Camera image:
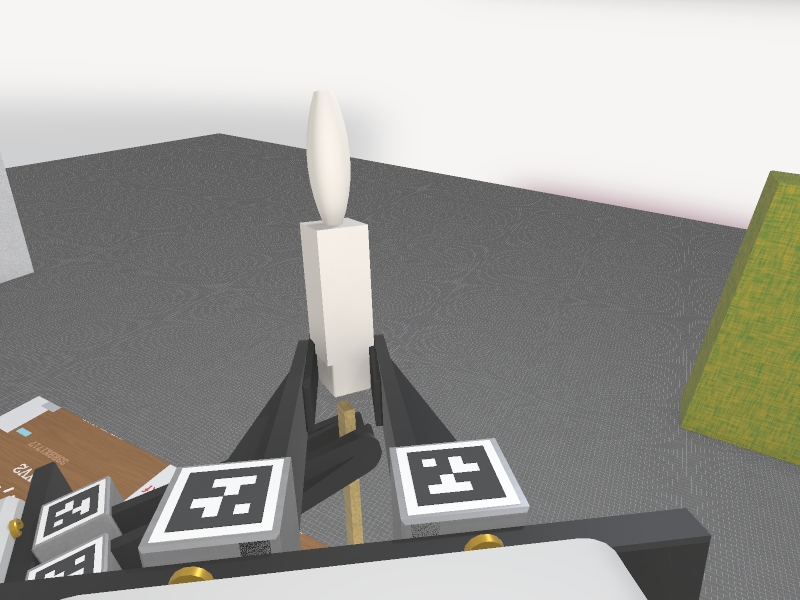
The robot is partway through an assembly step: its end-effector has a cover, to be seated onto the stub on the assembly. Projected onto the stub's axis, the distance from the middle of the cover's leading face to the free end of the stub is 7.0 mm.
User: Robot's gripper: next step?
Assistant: It's lined up and straight, so slide it straight on.
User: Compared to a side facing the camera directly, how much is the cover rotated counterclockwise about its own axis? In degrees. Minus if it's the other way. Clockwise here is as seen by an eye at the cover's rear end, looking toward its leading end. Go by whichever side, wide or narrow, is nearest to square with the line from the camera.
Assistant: 20
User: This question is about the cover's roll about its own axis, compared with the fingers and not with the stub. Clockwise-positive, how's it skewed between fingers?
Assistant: -21°
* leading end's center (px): [344, 383]
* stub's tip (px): [345, 405]
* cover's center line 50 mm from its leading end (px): [331, 199]
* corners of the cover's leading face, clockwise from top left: [318, 378], [353, 369], [372, 388], [334, 398]
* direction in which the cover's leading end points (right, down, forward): [0.03, 0.95, 0.31]
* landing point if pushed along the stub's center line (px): [346, 405]
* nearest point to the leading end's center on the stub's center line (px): [343, 383]
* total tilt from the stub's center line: 0°
